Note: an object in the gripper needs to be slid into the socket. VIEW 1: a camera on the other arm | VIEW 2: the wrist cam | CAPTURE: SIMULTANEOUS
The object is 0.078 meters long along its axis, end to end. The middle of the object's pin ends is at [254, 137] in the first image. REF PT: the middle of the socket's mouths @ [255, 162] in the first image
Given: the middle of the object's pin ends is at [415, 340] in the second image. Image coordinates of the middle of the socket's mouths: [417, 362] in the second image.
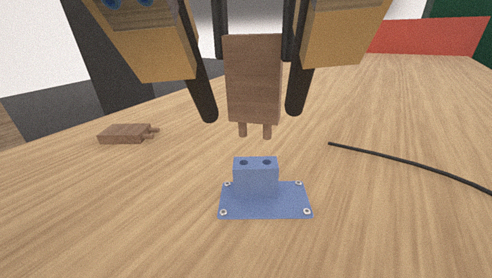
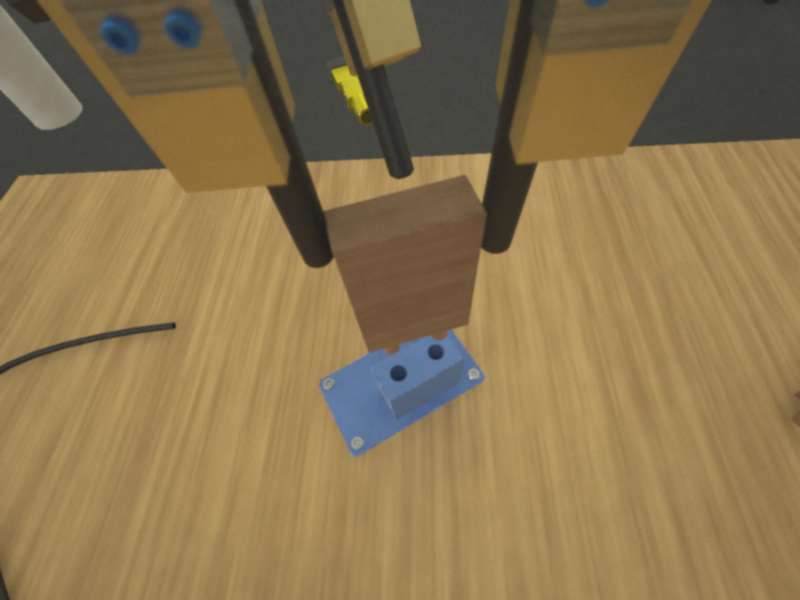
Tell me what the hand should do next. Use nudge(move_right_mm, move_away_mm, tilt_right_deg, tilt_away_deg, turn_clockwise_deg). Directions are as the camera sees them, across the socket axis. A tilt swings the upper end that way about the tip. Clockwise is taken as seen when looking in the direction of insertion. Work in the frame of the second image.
nudge(0.0, 0.0, 0, 0, -14)
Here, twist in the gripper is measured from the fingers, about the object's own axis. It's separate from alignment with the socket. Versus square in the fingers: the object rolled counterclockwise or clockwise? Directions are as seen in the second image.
Counterclockwise
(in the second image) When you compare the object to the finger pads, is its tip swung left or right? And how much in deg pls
1° right
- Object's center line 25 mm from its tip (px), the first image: [254, 109]
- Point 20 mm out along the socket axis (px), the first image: [255, 143]
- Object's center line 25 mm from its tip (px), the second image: [412, 311]
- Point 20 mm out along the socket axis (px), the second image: [415, 345]
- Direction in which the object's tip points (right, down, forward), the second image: [0.08, 0.51, 0.85]
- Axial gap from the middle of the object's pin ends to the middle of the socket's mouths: 25.9 mm
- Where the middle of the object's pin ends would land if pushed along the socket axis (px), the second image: [417, 362]
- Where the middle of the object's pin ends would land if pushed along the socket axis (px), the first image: [255, 162]
